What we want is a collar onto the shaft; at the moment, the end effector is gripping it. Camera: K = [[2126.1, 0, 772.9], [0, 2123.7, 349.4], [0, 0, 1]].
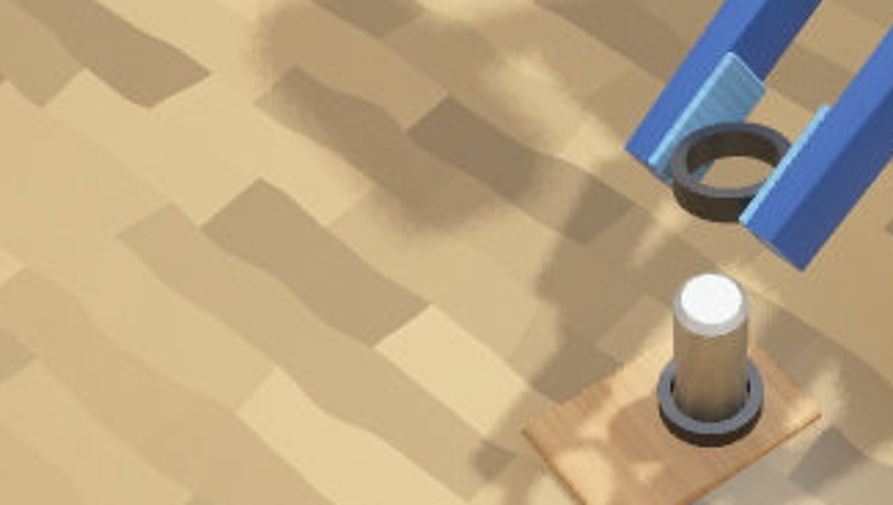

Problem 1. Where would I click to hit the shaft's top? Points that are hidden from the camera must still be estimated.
[711, 299]
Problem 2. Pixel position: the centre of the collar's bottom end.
[734, 185]
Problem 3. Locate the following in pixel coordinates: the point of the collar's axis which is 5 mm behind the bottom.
[733, 165]
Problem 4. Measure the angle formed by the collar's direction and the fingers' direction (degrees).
58 degrees
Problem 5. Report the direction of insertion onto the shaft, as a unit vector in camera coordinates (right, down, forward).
[-0.03, 0.55, 0.84]
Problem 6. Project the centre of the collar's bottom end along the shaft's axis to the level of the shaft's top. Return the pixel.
[731, 317]
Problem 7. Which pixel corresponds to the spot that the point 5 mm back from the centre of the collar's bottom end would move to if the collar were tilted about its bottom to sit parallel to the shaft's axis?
[734, 170]
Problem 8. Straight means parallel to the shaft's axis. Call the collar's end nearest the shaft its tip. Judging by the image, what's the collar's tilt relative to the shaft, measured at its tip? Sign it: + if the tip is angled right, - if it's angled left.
4°
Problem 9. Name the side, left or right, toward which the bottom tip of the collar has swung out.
right
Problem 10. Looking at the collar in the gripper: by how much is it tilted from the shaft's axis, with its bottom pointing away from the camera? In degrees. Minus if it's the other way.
-15
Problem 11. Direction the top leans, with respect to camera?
Away from the camera.
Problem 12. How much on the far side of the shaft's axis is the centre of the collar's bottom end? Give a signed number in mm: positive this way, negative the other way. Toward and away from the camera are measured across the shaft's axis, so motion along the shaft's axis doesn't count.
-4.8
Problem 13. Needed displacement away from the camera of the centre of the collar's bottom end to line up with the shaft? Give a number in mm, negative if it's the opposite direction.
+4.8
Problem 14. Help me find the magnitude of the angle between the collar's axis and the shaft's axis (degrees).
15 degrees
